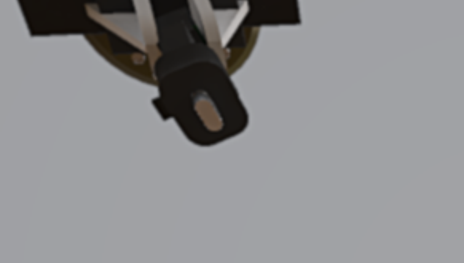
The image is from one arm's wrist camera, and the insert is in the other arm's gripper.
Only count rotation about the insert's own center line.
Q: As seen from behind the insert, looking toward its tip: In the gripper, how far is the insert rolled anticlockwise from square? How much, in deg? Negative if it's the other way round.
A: -18
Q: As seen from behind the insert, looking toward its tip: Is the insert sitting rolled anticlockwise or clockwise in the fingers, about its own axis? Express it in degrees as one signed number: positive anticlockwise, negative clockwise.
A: -18
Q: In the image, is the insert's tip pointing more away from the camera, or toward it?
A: toward
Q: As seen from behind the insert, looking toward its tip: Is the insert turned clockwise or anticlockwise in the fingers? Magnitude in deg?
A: clockwise, 18°
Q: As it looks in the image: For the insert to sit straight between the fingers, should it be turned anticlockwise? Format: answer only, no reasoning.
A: no
